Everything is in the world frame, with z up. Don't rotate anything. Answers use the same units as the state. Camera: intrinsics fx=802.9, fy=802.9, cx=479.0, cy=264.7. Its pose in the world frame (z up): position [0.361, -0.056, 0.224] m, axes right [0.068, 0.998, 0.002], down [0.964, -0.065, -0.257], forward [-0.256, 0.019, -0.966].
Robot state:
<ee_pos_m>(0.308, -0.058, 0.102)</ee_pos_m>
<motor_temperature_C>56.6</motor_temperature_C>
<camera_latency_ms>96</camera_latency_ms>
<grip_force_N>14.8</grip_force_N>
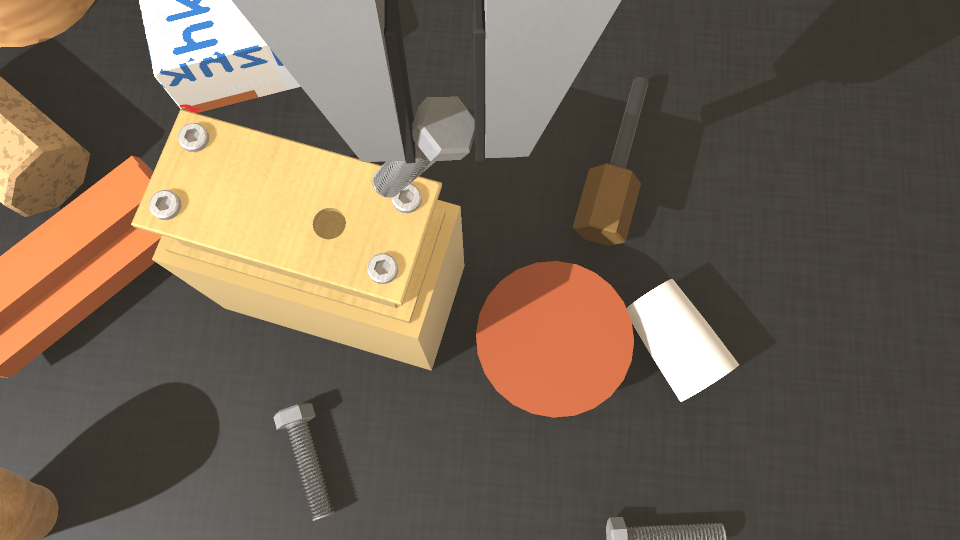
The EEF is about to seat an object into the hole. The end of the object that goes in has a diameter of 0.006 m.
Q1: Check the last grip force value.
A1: 14.8 N
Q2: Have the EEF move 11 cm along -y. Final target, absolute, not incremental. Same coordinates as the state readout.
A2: (0.308, -0.168, 0.102)
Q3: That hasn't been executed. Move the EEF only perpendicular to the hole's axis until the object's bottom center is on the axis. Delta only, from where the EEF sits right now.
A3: (0.004, -0.012, 0.000)
